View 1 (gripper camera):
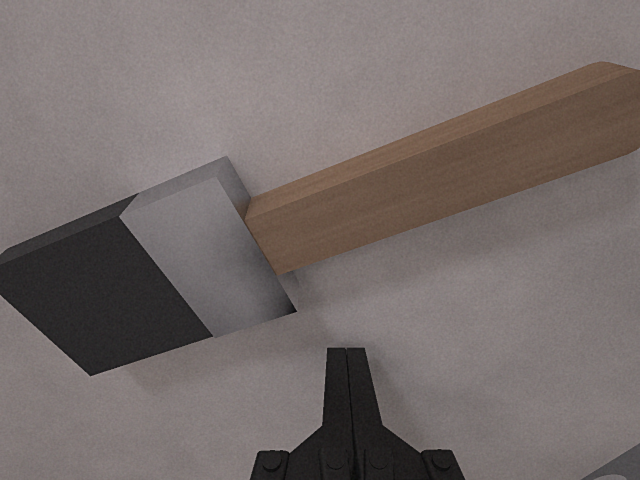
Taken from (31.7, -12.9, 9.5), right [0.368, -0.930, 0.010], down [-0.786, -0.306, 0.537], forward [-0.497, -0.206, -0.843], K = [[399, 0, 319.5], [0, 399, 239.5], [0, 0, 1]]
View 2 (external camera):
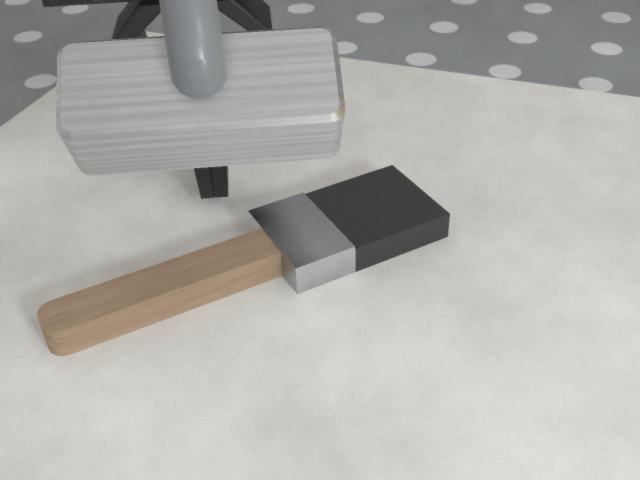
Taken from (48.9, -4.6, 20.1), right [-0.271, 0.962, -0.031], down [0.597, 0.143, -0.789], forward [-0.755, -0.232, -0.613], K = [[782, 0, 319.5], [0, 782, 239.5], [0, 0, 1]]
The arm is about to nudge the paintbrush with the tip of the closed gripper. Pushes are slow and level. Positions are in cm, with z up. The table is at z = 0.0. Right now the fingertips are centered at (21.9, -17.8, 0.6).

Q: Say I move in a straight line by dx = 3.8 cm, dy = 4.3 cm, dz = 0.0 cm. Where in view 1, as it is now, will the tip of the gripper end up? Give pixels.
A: (252, 245)

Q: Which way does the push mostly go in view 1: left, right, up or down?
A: up

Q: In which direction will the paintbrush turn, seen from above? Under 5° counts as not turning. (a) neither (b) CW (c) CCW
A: a
